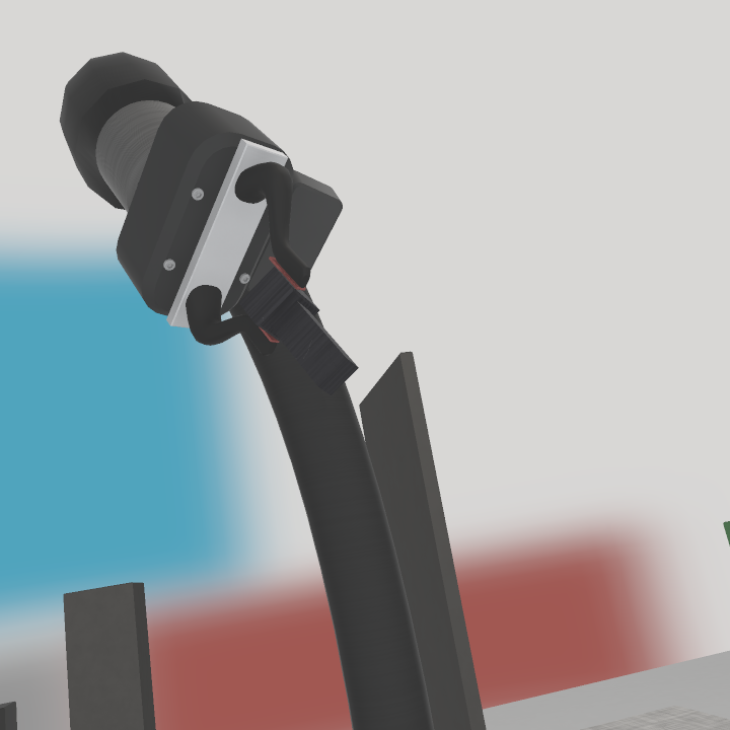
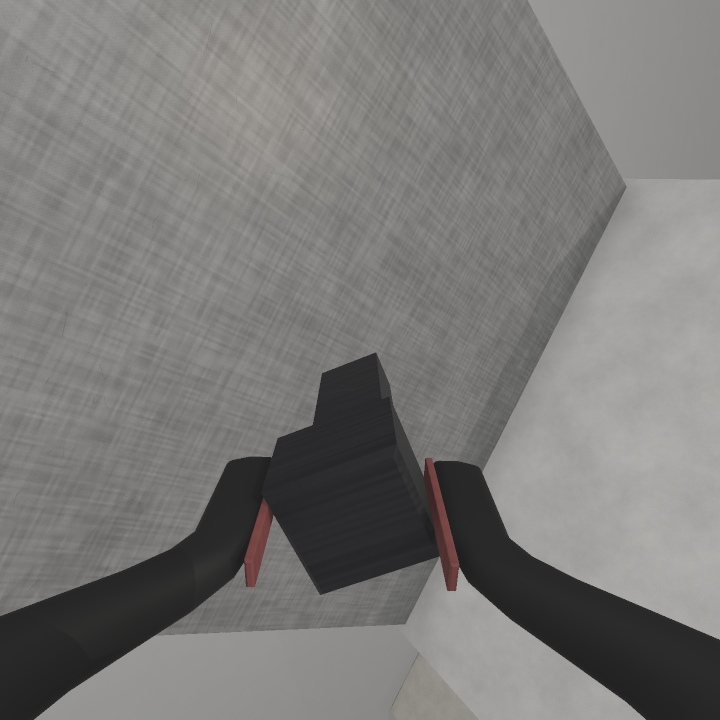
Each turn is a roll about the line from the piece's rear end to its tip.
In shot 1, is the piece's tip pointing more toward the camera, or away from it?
toward
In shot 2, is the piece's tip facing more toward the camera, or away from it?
away
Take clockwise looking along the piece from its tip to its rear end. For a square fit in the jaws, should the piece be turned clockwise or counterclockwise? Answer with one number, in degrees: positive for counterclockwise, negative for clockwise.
24
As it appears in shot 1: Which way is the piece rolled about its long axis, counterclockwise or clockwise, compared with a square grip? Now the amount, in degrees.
clockwise, 24 degrees
